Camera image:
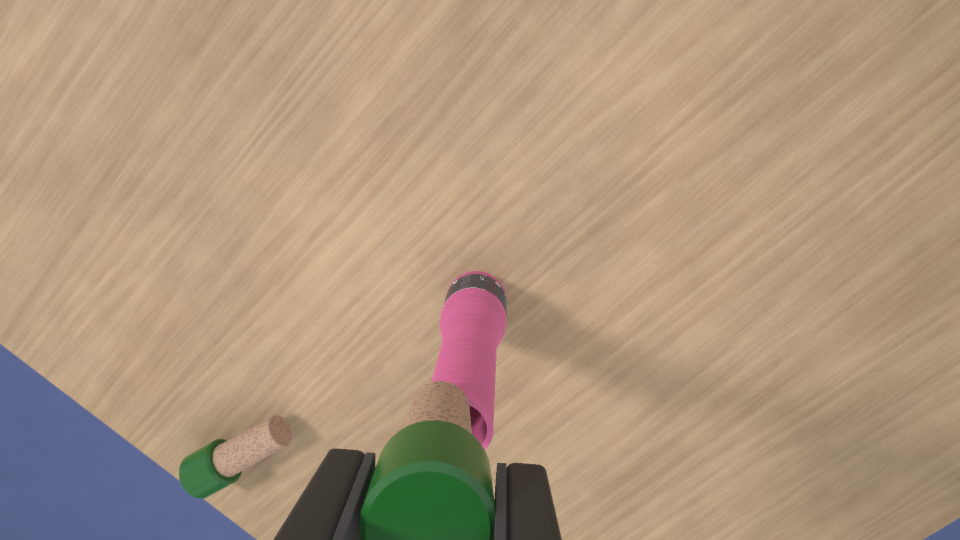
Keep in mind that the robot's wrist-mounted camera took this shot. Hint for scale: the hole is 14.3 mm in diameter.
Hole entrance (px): (456, 429)
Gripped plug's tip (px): (440, 409)
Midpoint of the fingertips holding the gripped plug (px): (435, 483)
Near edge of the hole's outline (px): (461, 402)
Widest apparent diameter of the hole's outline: 61 px
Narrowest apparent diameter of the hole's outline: 52 px
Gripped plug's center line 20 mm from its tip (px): (436, 449)
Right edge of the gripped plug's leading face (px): (468, 414)
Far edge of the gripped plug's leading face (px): (435, 437)
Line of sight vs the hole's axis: 34 deg
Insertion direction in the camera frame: [0.06, -0.29, 0.96]
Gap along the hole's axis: 3 mm
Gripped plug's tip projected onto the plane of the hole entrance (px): (441, 403)
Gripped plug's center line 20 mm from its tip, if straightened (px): (427, 467)
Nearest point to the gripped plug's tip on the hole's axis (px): (455, 435)
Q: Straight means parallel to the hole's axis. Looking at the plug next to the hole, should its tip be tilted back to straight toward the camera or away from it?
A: Its tip should be tilted back toward the camera.
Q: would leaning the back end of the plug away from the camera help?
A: yes
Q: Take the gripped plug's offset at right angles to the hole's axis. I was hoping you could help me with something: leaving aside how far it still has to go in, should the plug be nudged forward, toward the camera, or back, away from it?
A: back
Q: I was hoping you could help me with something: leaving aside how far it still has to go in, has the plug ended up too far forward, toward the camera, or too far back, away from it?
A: forward
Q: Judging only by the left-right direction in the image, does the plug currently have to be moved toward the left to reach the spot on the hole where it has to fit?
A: No
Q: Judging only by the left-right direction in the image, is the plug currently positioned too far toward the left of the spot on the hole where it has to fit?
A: Yes
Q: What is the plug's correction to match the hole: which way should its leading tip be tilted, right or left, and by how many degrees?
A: Right, 3 degrees
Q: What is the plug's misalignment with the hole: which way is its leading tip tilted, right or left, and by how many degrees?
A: Left, 3 degrees
